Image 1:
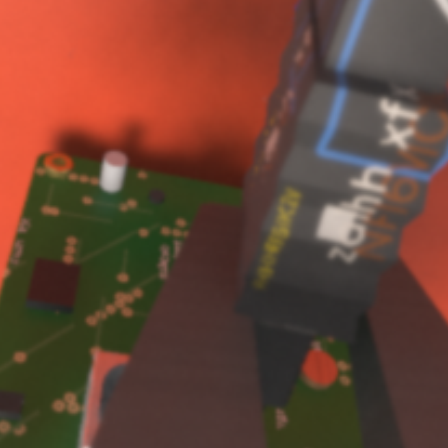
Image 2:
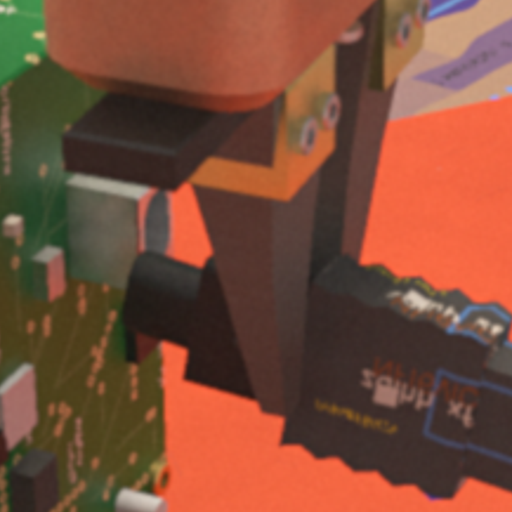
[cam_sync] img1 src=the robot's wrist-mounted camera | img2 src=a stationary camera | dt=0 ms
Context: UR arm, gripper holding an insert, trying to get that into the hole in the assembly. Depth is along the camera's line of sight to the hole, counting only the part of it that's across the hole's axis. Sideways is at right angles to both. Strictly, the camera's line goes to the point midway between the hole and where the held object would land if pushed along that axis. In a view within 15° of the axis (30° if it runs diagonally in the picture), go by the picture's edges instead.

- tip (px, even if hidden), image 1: [236, 392]
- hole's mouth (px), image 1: [128, 401]
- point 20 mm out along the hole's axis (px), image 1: [152, 332]
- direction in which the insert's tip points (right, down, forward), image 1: [-0.19, 0.76, 0.61]
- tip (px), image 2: [135, 288]
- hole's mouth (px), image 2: [156, 230]
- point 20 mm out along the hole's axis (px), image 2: [268, 253]
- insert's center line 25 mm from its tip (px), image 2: [280, 338]
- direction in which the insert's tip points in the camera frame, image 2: [-0.91, -0.30, 0.29]
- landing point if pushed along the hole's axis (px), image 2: [109, 282]
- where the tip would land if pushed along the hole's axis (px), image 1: [228, 405]
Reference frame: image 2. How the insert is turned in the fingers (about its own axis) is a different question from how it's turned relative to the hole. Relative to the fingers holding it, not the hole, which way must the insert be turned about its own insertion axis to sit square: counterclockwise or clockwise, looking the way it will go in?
Counterclockwise
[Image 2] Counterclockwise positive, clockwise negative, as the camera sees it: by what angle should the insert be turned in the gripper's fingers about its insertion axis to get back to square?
8.2°
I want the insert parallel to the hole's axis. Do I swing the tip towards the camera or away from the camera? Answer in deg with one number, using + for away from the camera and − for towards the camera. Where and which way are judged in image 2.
6.4
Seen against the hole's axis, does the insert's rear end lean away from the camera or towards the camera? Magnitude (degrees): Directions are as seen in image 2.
6.4° away
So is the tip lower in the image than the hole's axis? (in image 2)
yes
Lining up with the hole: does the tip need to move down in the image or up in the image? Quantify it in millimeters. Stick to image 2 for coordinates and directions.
10 mm up
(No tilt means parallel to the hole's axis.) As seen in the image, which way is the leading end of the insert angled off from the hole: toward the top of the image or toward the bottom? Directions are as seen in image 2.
top
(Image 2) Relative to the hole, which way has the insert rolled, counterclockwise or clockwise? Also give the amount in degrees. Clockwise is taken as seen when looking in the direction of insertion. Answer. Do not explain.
7.2° clockwise
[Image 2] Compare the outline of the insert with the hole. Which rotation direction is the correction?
Counterclockwise
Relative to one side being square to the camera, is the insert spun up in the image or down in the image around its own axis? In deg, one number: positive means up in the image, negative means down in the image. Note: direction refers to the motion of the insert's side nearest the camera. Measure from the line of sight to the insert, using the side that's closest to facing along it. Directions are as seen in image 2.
-27.0
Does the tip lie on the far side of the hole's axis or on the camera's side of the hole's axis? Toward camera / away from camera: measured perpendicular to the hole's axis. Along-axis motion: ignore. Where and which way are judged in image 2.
camera's side
